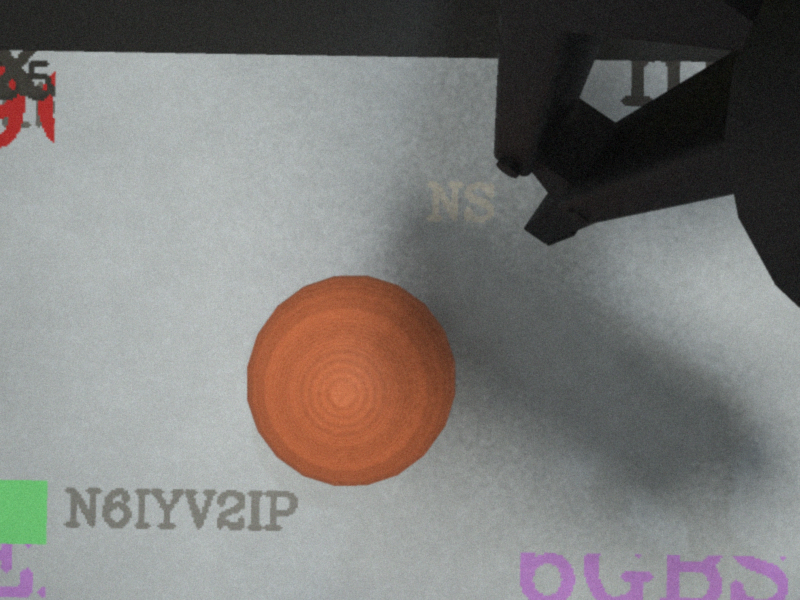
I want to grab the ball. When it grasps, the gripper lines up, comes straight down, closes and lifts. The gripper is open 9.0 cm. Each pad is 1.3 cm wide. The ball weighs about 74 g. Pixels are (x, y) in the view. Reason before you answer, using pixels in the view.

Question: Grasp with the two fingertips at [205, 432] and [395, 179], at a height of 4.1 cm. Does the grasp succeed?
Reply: Way in: clear.
The fingers overlap it by 1.5 cm from their tips.
They meet a corner or a slope.
That's too steep for friction to hold.
Answer: No
